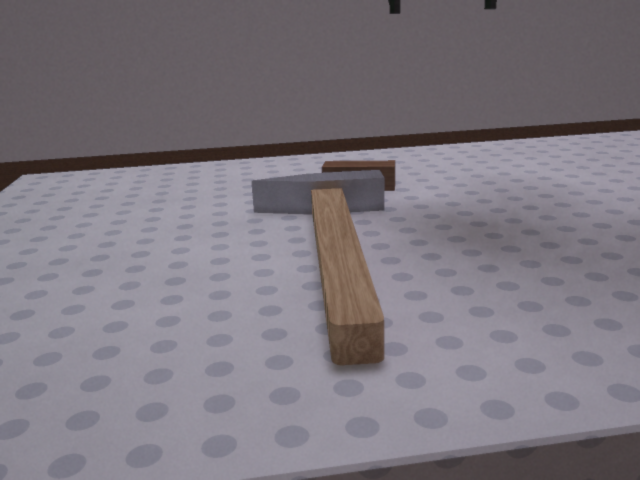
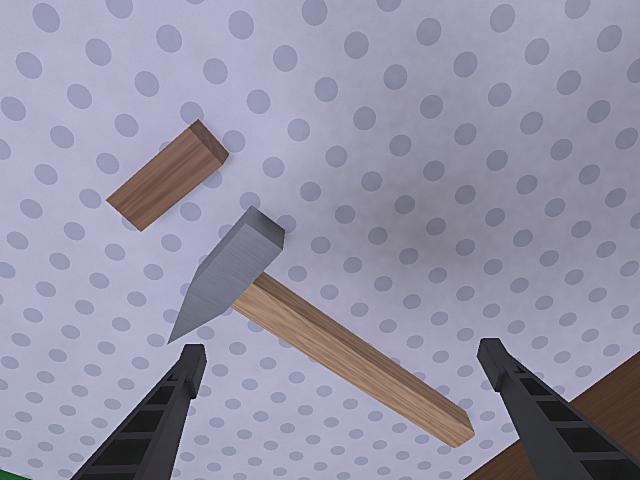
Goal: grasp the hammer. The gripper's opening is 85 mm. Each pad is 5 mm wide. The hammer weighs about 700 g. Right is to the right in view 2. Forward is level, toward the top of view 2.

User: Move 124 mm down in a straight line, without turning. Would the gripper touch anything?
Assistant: No
